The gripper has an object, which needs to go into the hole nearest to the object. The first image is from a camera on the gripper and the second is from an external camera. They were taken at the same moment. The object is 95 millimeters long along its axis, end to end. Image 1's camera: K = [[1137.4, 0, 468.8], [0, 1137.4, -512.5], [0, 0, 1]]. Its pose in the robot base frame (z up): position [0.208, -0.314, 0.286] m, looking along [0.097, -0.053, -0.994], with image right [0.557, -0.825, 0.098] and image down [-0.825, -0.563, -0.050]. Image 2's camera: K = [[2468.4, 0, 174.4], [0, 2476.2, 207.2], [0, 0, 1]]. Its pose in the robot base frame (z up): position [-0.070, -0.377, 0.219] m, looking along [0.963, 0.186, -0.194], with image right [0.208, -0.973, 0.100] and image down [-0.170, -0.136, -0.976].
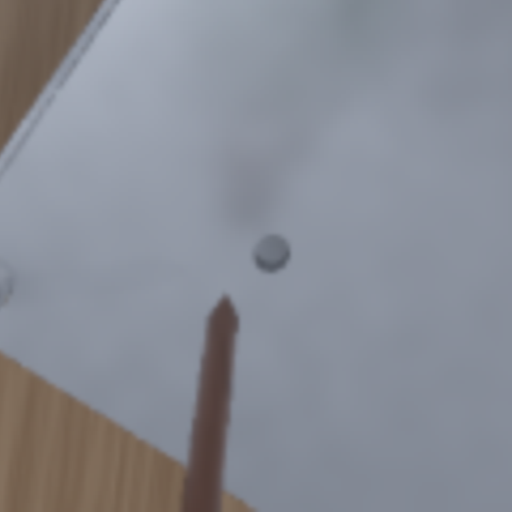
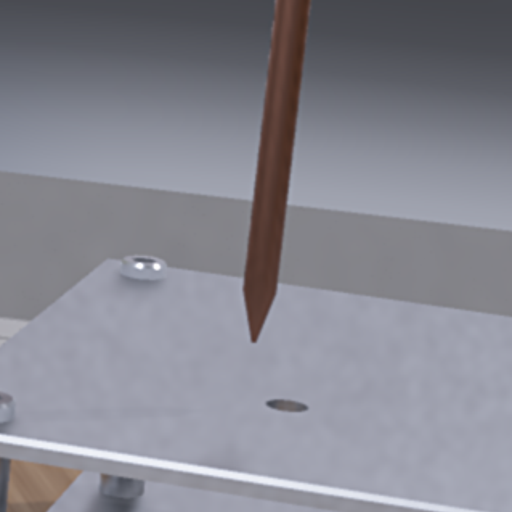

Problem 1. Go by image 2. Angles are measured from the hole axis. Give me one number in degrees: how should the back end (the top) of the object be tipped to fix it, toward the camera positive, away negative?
+5°
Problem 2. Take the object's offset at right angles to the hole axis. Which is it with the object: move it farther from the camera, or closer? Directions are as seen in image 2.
Move it farther from the camera, 2 mm.
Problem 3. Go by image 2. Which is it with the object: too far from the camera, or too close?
Too close to the camera, 2 mm.
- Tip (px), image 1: [225, 295]
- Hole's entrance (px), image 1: [271, 253]
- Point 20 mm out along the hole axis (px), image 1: [254, 393]
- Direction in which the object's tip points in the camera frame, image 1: [-0.14, 0.13, 0.98]
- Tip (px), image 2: [253, 342]
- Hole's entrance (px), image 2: [287, 405]
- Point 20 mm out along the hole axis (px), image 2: [311, 185]
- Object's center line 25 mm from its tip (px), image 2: [286, 59]
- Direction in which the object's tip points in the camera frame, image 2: [-0.11, 0.99, 0.10]
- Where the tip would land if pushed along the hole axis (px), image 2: [246, 407]
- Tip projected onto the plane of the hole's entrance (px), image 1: [232, 258]
